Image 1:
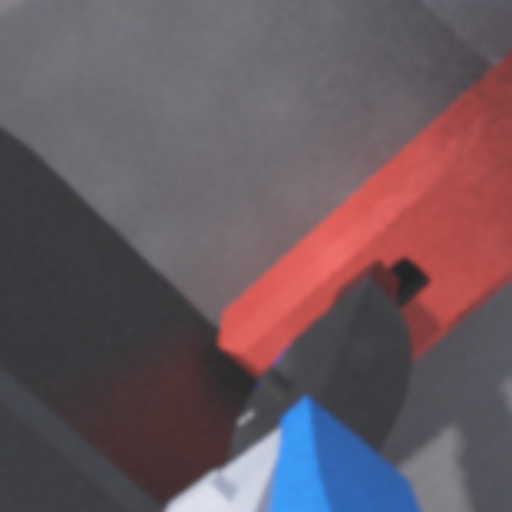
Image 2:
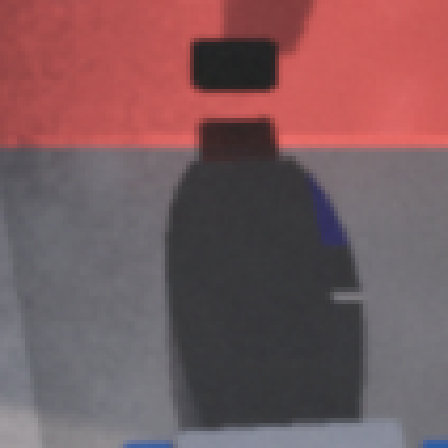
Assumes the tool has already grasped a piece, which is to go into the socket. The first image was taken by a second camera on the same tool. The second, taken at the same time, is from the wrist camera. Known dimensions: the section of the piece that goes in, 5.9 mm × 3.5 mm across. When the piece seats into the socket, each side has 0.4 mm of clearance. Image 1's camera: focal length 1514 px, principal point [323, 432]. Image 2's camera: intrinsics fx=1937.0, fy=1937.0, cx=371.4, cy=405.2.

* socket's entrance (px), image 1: [395, 288]
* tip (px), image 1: [368, 285]
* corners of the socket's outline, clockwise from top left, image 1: [356, 295], [404, 253], [434, 280], [386, 321]
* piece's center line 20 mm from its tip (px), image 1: [329, 388]
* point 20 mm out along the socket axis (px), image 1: [402, 394]
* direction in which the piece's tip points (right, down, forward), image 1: [0.20, -0.52, 0.83]
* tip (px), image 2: [235, 137]
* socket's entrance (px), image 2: [234, 65]
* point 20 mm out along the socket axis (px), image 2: [221, 181]
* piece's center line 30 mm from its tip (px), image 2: [273, 399]
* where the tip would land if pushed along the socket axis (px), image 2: [237, 112]
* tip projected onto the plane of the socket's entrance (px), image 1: [367, 264]
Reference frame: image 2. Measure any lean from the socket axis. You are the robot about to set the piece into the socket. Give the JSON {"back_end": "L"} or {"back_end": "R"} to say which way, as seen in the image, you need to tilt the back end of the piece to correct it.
{"back_end": "L"}
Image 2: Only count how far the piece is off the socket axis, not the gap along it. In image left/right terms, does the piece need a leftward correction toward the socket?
Yes
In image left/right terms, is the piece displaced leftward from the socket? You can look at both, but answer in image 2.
No
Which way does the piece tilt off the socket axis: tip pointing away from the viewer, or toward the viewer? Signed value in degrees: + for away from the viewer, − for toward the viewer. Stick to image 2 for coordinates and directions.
-8
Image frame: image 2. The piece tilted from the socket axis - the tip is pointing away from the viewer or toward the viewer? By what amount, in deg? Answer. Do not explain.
toward, 8 deg
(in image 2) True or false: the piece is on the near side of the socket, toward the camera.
False
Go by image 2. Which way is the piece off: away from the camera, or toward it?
away
